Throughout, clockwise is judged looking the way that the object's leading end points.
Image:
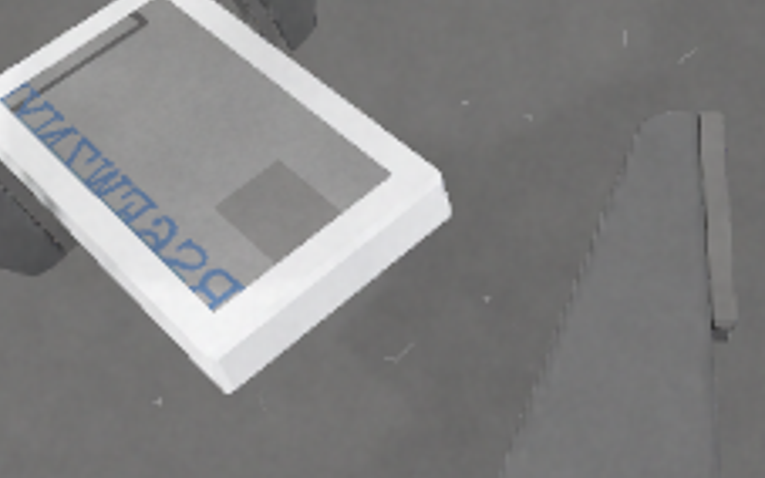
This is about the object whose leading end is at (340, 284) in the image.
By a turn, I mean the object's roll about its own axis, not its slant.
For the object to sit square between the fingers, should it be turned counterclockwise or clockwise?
Clockwise

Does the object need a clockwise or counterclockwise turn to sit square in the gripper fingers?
Clockwise
